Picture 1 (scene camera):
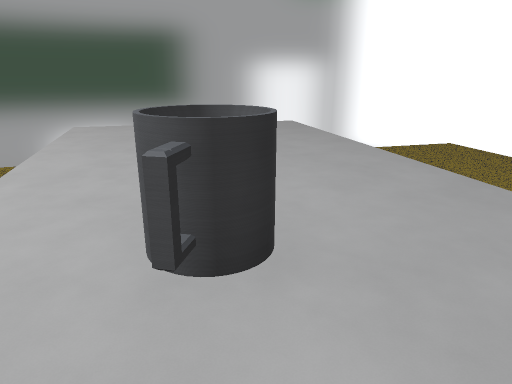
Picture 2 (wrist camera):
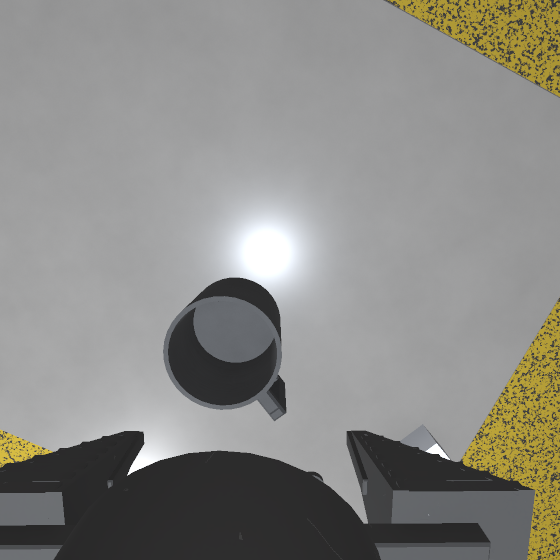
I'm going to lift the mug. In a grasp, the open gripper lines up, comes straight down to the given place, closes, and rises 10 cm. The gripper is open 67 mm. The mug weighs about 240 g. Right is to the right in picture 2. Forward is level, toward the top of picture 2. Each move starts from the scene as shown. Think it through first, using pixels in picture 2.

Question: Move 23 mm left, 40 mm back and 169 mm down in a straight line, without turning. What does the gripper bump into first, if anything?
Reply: Path of the gripper's tip: (245, 436) to (233, 364)
Height above the table: 238 mm to 69 mm
After 154 mm, a finger hits the mug at (280, 365).
Answer: The mug

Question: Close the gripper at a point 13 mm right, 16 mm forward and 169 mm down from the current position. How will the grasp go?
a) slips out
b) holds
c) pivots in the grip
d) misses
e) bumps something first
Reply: Open fingertips: (235, 292) and (323, 293)
Their height above the table: 69 mm
Way in: a finger hits the mug at (232, 297).
Answer: e

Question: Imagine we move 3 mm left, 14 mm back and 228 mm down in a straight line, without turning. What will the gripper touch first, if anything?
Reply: Path of the gripper's tip: (245, 436) to (262, 313)
Height above the table: 238 mm to 10 mm
After 178 mm, a finger hits the mug at (179, 321).
Answer: The mug

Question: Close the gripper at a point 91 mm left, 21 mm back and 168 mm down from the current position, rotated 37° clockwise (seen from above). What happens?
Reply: Open fingertips: (108, 315) and (181, 365)
Their height above the table: 70 mm
Way in: a finger hits the mug at (174, 376).
Answer: A finger hits the mug on the way in.

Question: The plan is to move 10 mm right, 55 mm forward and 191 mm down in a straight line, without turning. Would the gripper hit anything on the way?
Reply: Path of the gripper's tip: (245, 436) to (275, 240)
Height above the table: 238 mm to 46 mm
Nothing is in the way.
Answer: No.

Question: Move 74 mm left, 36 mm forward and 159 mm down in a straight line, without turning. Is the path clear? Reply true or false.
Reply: Path of the gripper's tip: (245, 436) to (160, 268)
Height above the table: 238 mm to 78 mm
Nothing is in the way.
Answer: true

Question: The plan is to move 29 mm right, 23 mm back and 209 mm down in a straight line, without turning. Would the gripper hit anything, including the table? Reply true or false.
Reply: Path of the gripper's tip: (245, 436) to (297, 327)
Height above the table: 238 mm to 29 mm
After 196 mm, the body of the gripper hits the mug at (279, 340).
Answer: true
